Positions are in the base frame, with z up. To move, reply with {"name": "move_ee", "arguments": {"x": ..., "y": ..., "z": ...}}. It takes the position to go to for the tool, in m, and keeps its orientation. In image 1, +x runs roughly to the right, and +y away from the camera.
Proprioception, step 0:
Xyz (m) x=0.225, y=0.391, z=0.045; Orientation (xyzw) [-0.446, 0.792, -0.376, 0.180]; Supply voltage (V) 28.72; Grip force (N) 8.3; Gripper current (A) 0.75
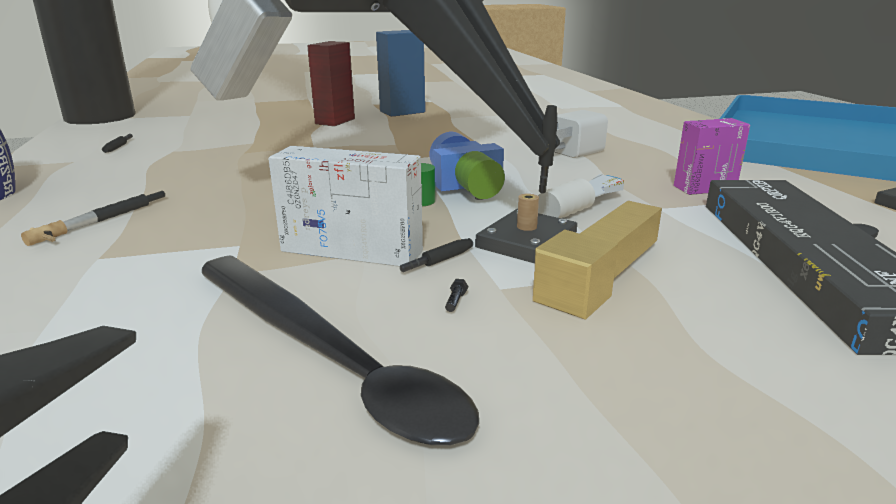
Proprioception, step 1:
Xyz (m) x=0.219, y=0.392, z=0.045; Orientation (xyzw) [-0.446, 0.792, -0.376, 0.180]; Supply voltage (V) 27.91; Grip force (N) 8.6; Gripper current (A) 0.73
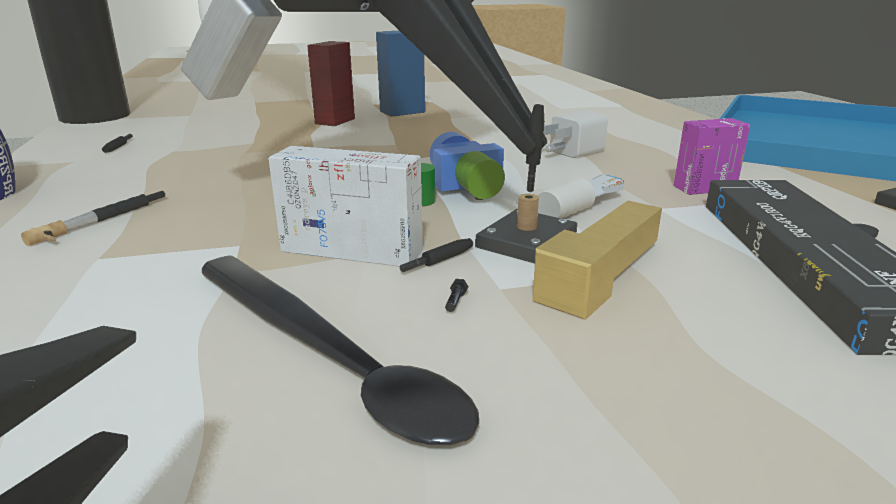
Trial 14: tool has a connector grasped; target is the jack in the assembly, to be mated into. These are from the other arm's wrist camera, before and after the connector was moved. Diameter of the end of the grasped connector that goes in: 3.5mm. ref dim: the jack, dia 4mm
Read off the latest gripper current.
0.73 A

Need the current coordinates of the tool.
x=0.219, y=0.392, z=0.045

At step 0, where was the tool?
x=0.225, y=0.391, z=0.045

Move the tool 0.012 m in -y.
{"name": "move_ee", "arguments": {"x": 0.219, "y": 0.380, "z": 0.045}}
